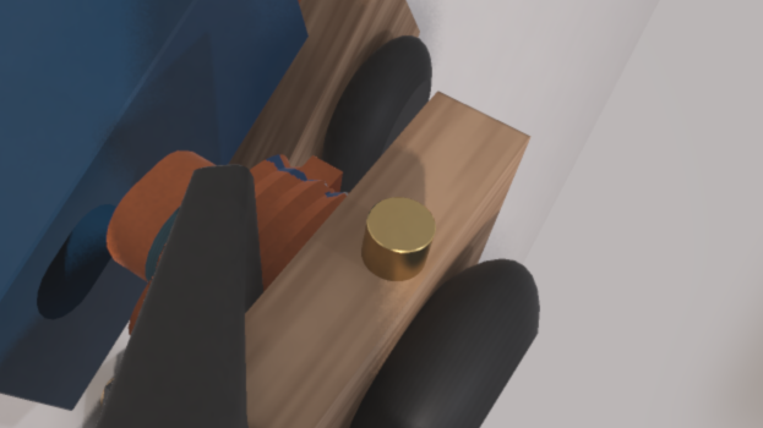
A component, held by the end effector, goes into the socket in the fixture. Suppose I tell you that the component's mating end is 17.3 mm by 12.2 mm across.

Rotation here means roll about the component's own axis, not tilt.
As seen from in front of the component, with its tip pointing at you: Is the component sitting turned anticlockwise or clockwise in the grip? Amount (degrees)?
Anticlockwise, 21°
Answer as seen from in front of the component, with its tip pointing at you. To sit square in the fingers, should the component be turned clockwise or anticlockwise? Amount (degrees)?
Clockwise, 21°
